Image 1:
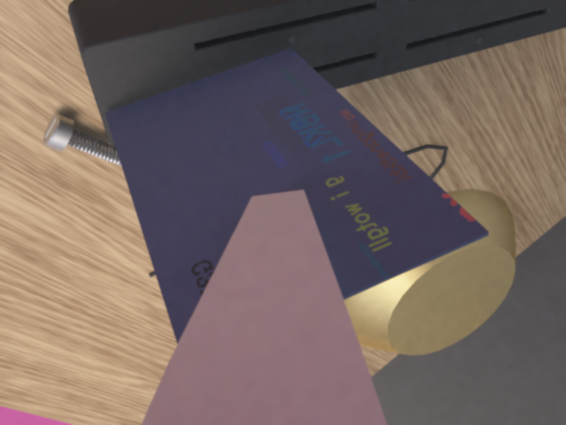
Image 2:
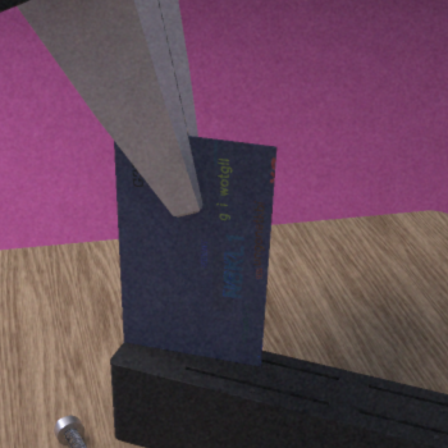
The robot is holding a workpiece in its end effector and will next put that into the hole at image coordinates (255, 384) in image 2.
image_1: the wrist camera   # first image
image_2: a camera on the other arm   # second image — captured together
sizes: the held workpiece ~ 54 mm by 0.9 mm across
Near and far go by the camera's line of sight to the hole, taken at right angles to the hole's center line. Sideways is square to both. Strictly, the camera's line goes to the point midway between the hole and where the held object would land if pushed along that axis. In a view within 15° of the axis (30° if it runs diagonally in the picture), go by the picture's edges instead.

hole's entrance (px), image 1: x=294, y=75
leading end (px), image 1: x=201, y=80
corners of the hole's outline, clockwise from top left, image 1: x=206, y=95, x=374, y=52, x=373, y=57, x=207, y=100
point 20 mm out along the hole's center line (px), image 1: x=323, y=105
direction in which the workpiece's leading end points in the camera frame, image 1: [-0.38, -0.58, 0.73]
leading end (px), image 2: x=191, y=353
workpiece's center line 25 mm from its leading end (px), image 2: x=191, y=298
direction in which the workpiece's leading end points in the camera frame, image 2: [-0.01, 0.80, 0.60]
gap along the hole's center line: 2 mm
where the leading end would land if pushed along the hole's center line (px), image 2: x=191, y=357
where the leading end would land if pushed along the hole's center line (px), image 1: x=199, y=78
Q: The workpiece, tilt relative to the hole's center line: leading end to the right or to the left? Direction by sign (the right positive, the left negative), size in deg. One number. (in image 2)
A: 0
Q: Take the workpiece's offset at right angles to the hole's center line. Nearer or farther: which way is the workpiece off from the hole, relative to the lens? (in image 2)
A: Farther
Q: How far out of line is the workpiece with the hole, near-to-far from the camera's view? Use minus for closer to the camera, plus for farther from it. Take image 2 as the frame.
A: +15 mm
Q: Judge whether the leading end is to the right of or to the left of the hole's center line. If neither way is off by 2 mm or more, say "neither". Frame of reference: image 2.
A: left
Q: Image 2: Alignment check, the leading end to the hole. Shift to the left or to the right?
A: right
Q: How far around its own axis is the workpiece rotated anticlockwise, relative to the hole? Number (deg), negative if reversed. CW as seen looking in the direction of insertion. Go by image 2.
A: 6
